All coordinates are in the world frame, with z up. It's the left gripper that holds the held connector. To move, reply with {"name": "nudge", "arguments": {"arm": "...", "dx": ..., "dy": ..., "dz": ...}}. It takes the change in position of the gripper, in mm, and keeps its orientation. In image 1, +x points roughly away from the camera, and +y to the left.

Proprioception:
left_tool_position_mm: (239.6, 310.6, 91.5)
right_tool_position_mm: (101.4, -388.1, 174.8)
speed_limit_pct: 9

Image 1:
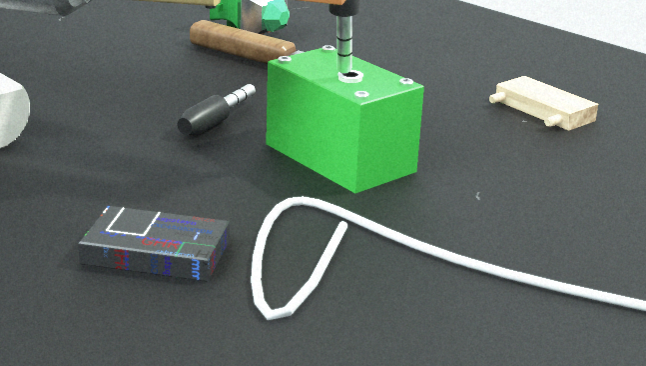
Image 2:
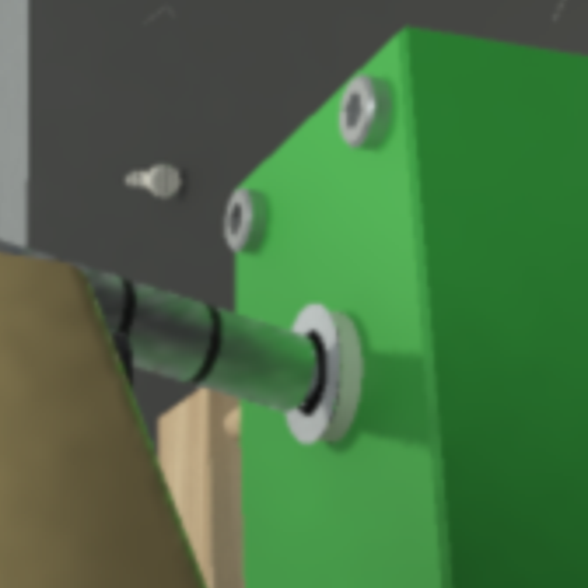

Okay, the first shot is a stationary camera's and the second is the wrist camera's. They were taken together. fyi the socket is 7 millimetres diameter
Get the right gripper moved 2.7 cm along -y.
{"name": "nudge", "arguments": {"arm": "right", "dx": 0.0, "dy": -27.0, "dz": 0.0}}
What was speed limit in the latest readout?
9%
